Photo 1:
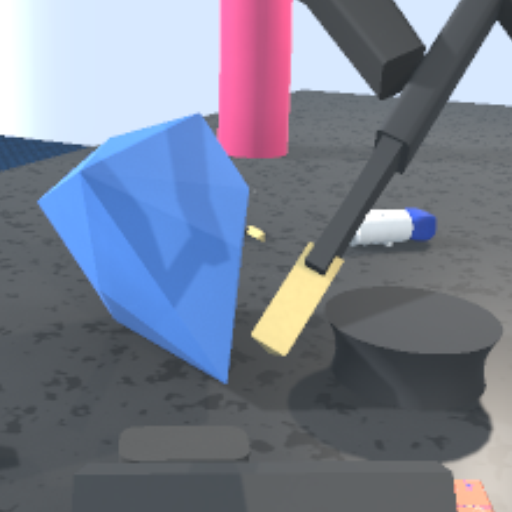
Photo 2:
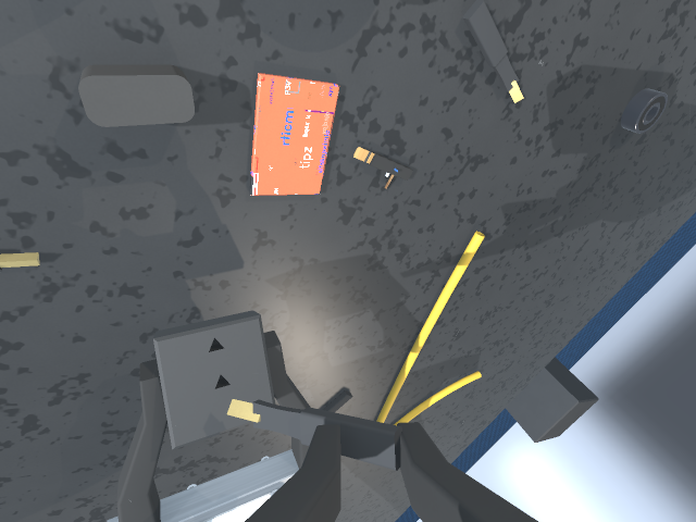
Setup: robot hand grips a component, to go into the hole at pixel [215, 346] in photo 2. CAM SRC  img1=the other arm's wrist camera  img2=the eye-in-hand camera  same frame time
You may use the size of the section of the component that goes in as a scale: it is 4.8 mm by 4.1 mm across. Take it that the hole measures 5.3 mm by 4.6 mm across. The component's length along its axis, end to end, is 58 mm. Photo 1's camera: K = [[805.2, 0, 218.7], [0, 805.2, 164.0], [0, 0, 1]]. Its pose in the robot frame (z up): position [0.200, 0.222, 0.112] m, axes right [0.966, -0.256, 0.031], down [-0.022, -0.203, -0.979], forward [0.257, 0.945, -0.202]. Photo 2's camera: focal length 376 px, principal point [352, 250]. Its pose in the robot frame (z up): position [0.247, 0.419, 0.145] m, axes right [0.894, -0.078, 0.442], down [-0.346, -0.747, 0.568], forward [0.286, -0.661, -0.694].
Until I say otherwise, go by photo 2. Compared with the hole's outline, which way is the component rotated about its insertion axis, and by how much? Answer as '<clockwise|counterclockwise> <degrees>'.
clockwise 8

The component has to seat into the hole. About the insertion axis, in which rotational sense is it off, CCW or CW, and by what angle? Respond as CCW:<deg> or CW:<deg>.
CW:8

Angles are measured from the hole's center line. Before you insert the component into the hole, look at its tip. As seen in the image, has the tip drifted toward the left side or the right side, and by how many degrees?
The left side, 34 degrees

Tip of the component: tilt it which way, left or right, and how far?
34° to the right

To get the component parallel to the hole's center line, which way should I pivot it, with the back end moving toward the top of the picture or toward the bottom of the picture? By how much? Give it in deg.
Down, 1 degree

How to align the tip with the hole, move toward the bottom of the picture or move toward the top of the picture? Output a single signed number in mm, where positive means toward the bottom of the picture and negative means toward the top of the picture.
-17.3

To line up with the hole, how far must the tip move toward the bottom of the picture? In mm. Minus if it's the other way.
-17.3
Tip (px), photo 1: [268, 348]
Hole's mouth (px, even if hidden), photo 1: [252, 487]
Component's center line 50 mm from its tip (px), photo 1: [461, 39]
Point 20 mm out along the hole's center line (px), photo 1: [248, 334]
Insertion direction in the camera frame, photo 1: [0.01, 0.90, -0.44]
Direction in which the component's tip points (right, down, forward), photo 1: [-0.55, 0.77, -0.32]
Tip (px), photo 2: [232, 407]
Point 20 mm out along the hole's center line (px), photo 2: [221, 358]
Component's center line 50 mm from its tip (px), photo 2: [368, 440]
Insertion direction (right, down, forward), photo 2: [-0.41, 0.05, 0.91]
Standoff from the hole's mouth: 13.8 mm
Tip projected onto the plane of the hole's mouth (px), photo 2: [227, 394]
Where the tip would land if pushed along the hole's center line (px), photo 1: [272, 473]
